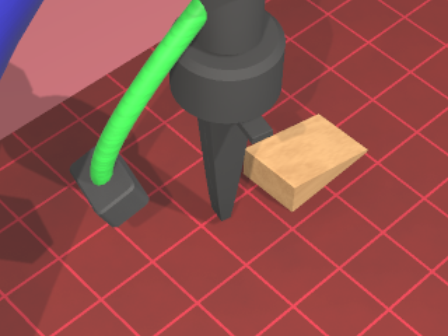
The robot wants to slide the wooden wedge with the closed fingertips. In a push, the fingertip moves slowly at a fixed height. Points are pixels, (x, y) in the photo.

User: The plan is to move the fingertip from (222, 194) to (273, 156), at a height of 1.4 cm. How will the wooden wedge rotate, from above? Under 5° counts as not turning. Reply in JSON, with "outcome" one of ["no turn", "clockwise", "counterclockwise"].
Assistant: {"outcome": "clockwise"}
